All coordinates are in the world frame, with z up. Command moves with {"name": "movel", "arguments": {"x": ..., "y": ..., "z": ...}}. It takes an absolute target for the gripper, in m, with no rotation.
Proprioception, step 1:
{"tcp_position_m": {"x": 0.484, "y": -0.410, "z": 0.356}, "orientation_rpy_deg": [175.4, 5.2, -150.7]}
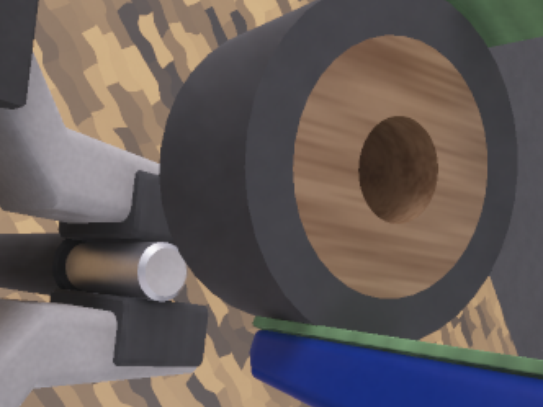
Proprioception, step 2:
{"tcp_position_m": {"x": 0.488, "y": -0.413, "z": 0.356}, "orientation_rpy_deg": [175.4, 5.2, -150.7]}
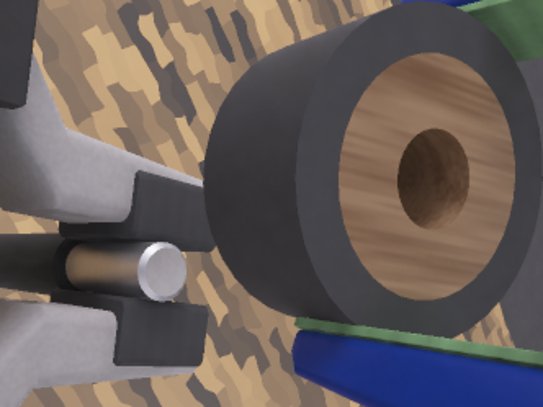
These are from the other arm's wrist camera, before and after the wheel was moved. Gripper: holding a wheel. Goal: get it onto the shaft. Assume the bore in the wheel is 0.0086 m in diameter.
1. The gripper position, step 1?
{"x": 0.484, "y": -0.410, "z": 0.356}

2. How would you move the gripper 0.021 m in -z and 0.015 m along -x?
{"name": "movel", "arguments": {"x": 0.473, "y": -0.413, "z": 0.335}}
